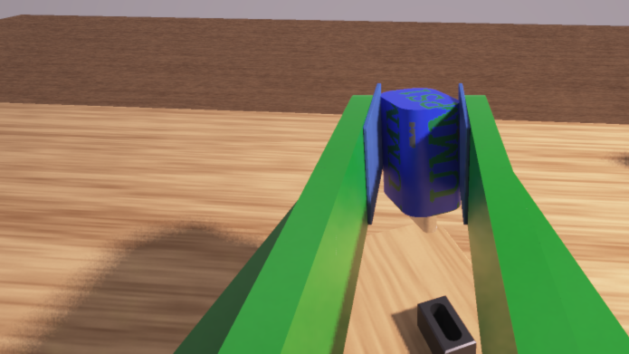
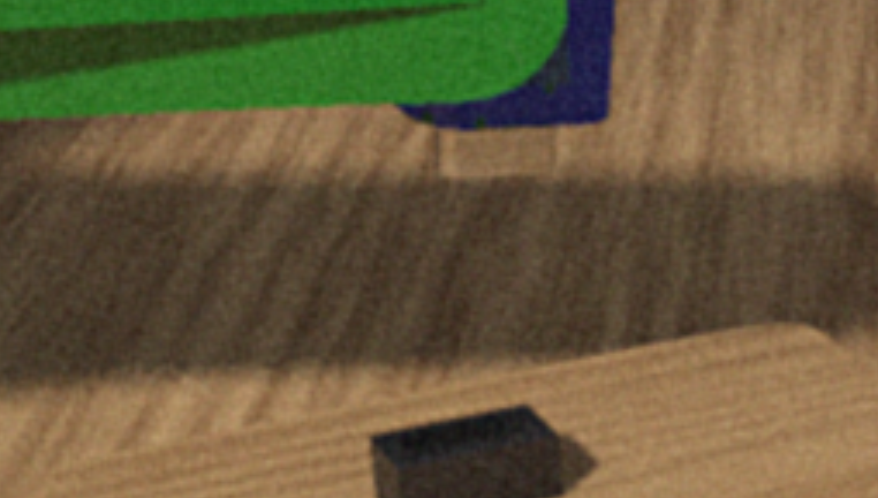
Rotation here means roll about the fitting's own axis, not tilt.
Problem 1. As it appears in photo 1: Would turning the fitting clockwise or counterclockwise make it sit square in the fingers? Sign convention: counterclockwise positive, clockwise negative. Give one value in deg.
-25.2
